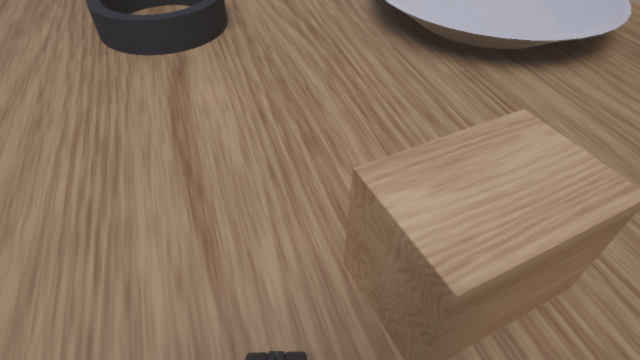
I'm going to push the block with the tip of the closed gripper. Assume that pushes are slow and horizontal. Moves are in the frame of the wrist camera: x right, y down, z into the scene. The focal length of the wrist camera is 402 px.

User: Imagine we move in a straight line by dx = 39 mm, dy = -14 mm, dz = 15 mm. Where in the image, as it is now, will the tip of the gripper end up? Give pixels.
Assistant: (393, 300)

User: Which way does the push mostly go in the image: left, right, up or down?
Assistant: right

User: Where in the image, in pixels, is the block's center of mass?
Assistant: (473, 235)

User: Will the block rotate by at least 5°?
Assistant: No
